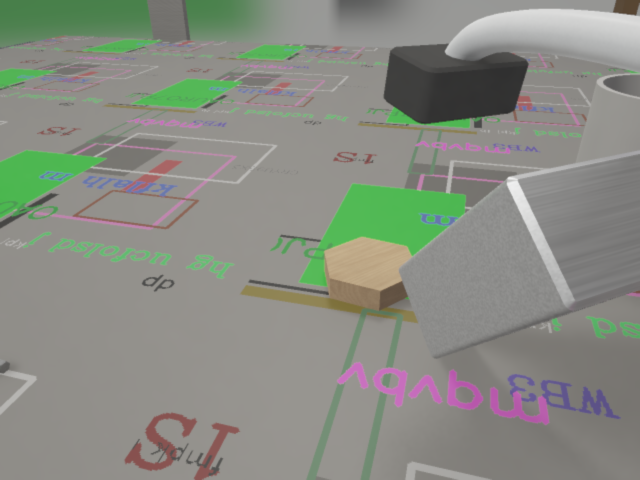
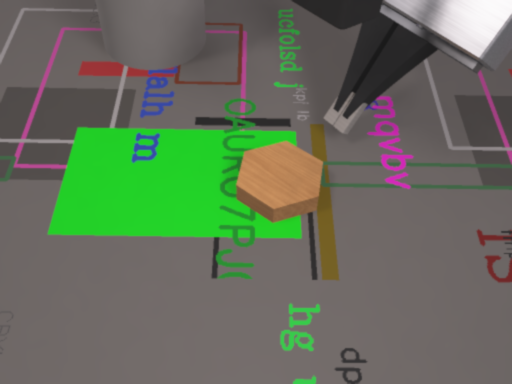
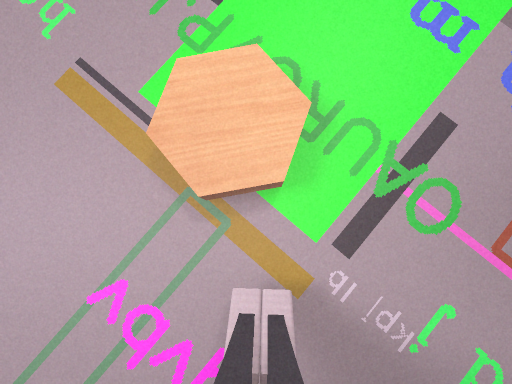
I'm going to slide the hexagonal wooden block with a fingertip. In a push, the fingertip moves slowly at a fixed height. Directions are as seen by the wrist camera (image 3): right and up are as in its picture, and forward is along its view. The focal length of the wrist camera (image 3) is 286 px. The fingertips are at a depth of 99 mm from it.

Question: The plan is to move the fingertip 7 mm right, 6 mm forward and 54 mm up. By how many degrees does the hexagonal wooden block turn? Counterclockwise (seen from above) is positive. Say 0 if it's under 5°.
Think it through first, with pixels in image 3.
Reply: The push goes from [261, 295] to [279, 142].
In image 3, it goes mostly up.
The center of mass is at [230, 124].
The push's line passes right of the center of mass.
Pushing up, right of the center of mass, turns it counterclockwise.
Answer: 17
